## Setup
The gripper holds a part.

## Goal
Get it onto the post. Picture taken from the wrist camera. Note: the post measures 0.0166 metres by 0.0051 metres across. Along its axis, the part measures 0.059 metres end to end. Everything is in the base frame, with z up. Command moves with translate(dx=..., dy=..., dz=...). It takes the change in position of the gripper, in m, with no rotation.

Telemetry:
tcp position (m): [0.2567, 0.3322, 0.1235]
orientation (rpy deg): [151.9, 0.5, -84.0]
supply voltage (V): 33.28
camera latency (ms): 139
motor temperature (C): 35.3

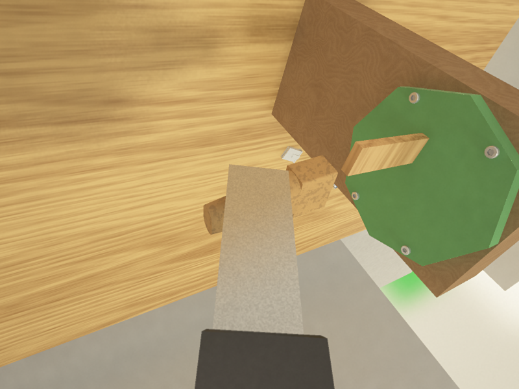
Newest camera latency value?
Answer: 139 ms

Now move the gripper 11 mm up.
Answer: translate(dx=0.0000, dy=0.0000, dz=0.0110)
